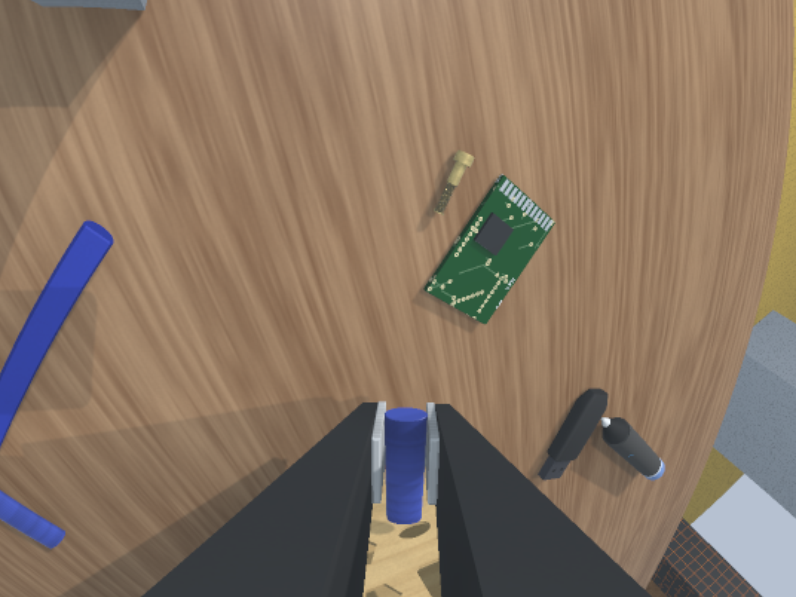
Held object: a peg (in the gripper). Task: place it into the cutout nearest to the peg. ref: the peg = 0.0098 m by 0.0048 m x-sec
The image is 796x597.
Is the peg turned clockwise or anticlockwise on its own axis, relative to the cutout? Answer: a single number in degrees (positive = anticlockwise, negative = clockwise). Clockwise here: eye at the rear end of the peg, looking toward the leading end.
-26

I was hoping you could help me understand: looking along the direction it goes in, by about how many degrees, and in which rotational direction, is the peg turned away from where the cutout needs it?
26° clockwise

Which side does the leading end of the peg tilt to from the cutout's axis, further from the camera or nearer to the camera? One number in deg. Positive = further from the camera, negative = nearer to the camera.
+1

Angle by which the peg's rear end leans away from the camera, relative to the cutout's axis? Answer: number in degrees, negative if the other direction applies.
-1

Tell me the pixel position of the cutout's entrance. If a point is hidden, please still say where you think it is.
[414, 529]

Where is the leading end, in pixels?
[403, 518]

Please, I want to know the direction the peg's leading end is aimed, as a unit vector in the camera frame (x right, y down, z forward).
[-0.01, 0.83, 0.55]

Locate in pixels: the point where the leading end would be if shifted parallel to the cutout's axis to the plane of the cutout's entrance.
[403, 533]

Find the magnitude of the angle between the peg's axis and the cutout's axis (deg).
1°
